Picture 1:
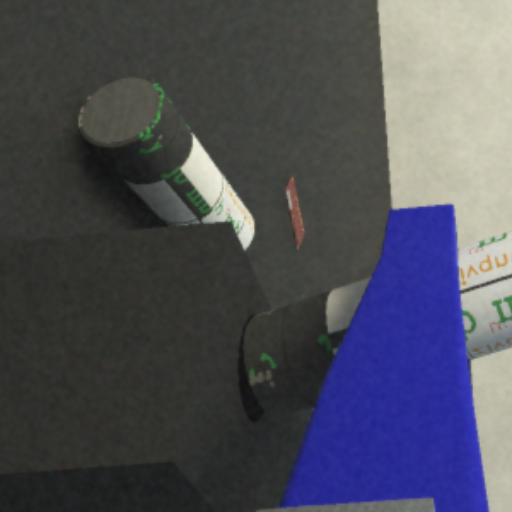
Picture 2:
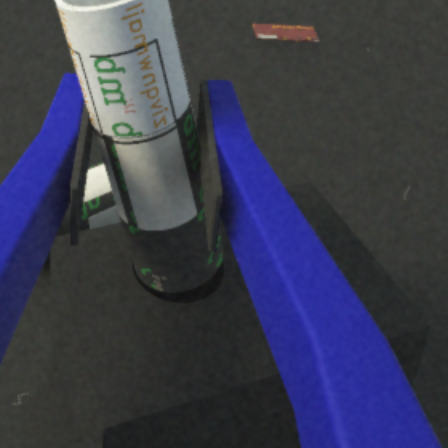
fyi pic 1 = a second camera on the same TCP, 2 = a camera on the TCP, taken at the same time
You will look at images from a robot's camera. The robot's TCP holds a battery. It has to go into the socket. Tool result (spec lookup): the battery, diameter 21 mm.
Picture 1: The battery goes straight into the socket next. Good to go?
Not yet. Swing the battery's rear end 12° down in the image and 9° farther from the camera, pivoting on its tip. Then guide it straight in.
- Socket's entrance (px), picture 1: (255, 366)
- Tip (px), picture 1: (268, 365)
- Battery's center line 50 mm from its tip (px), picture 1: (499, 292)
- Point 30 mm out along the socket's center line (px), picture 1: (400, 355)
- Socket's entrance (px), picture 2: (178, 264)
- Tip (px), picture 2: (178, 255)
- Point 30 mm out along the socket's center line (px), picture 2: (187, 159)
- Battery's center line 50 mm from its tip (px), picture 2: (131, 72)
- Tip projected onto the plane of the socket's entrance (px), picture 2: (178, 264)
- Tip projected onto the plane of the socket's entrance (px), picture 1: (255, 366)

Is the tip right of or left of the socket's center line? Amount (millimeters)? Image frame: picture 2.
0 mm
